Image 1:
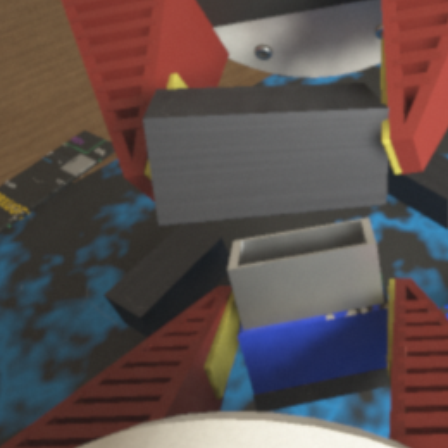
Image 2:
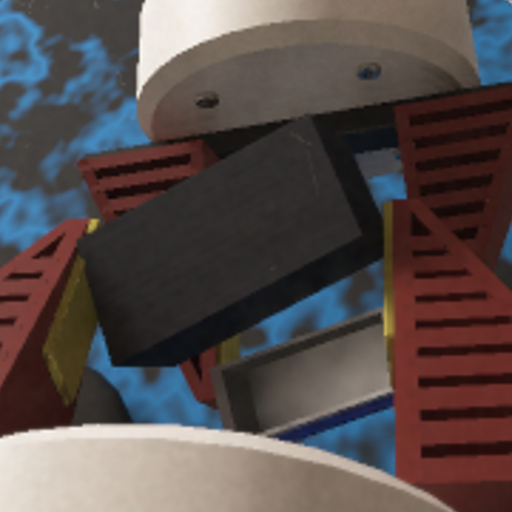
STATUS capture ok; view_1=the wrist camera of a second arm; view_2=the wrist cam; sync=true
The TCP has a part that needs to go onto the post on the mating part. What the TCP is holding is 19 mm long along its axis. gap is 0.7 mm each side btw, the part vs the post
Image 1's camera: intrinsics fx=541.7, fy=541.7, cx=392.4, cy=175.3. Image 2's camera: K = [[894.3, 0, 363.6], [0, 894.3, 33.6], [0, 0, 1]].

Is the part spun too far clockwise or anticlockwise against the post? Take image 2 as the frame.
anticlockwise
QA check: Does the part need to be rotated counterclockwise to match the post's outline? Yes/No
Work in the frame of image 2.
No
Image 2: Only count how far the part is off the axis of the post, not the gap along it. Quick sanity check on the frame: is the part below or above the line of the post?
Above
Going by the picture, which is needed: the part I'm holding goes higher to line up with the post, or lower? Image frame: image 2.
lower
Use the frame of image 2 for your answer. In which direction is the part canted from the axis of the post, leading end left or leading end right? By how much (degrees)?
right, 8°
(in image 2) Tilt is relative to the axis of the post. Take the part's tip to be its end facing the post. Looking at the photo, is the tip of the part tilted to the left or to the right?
To the right.
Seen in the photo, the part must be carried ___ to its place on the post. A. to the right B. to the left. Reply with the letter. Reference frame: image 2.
A
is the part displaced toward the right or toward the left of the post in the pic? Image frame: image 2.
toward the left
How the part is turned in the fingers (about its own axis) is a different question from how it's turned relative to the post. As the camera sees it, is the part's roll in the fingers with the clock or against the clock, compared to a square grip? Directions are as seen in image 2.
against the clock
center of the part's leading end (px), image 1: (274, 193)
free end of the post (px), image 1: (302, 242)
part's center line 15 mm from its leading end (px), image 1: (270, 118)
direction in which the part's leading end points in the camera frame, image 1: [-0.04, 0.92, 0.39]
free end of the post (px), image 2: (310, 375)
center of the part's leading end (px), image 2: (263, 252)
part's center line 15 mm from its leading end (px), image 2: (223, 241)
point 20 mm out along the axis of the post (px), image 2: (283, 374)
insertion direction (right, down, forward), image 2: [0.15, 0.36, 0.92]
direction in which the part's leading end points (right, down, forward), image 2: [0.28, 0.33, 0.90]
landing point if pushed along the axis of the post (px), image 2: (293, 269)
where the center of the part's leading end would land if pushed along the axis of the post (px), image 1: (293, 286)
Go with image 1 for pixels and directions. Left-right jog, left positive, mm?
-4 mm
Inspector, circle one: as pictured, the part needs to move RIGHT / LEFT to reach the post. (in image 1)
Right
